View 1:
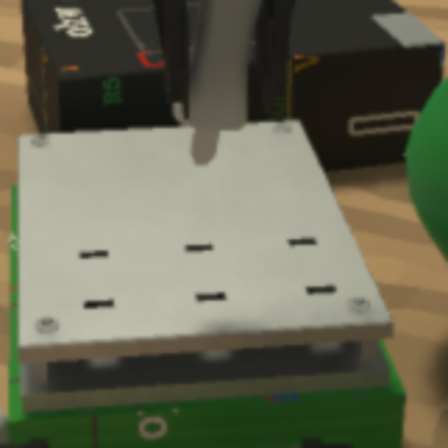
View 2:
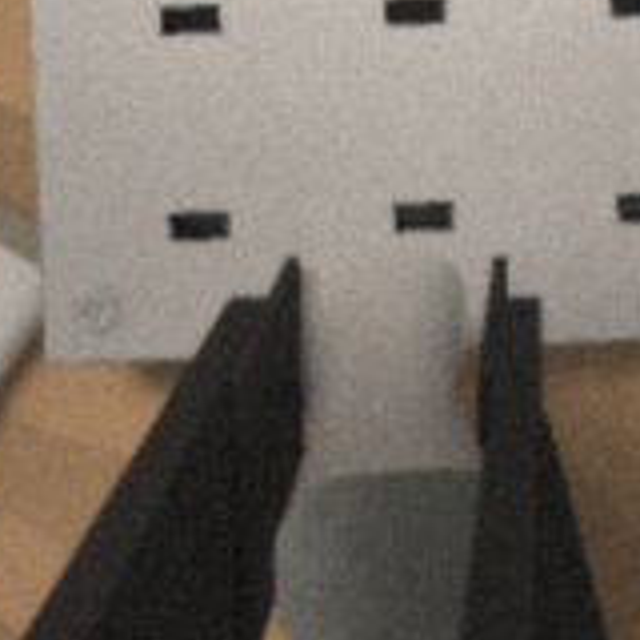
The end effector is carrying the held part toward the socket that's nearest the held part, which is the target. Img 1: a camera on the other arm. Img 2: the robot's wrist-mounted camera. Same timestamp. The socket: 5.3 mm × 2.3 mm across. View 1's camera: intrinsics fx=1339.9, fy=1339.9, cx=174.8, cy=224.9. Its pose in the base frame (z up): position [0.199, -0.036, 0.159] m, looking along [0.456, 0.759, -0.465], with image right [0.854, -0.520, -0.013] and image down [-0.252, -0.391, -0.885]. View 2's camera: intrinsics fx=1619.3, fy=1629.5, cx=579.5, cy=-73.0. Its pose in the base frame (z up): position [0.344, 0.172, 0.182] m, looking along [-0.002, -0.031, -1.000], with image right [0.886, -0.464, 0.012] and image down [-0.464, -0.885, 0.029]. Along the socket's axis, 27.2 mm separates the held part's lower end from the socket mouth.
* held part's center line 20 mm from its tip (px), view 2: [382, 377]
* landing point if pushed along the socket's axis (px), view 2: [405, 201]
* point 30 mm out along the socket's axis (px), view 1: [210, 154]
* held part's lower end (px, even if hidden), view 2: [372, 269]
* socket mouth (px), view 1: [210, 297]
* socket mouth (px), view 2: [423, 217]
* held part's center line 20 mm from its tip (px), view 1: [218, 68]
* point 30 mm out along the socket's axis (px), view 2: [391, 297]
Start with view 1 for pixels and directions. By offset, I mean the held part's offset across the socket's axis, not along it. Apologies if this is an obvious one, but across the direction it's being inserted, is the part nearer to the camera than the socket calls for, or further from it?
further
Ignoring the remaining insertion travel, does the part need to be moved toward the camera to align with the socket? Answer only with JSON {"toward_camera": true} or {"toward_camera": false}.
{"toward_camera": true}
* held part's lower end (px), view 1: [200, 164]
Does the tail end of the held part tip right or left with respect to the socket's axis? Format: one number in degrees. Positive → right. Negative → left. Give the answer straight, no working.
9
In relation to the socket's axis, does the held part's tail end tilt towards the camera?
yes
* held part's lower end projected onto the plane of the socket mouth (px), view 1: [201, 293]
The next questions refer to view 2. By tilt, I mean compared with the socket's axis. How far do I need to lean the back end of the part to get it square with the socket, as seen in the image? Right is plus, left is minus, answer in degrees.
-8°
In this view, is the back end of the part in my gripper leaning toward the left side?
No
